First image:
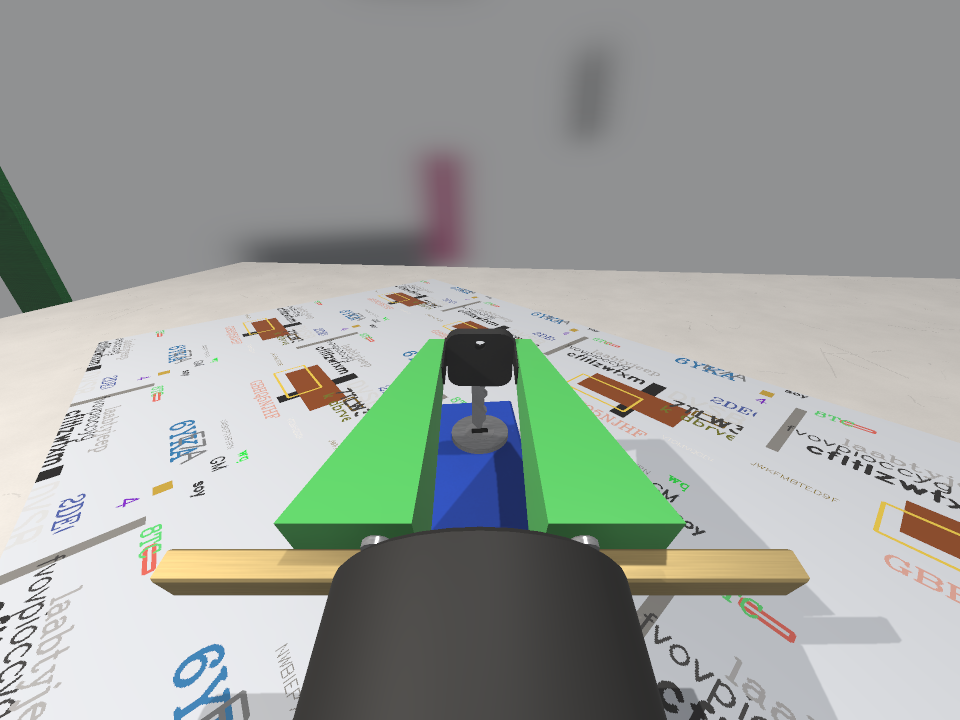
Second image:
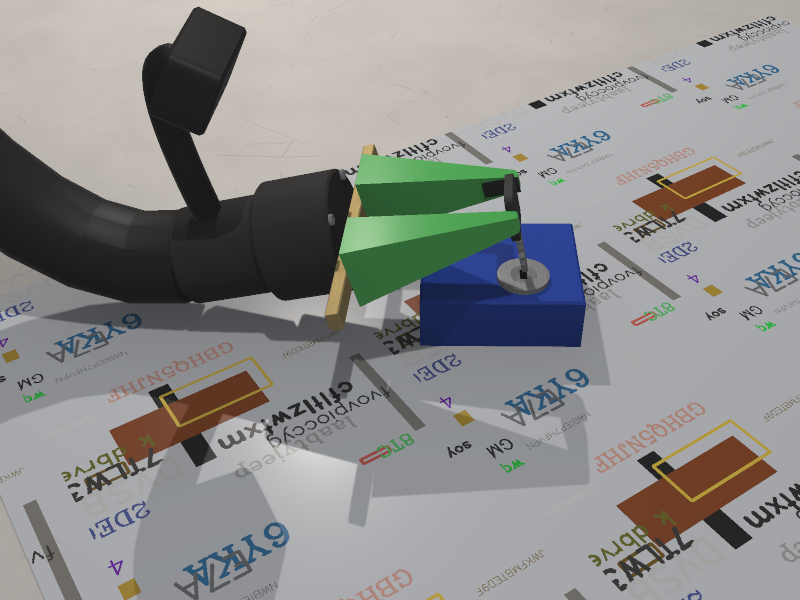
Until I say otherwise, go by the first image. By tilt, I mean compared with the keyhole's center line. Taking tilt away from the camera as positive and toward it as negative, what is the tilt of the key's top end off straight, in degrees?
-11.9°
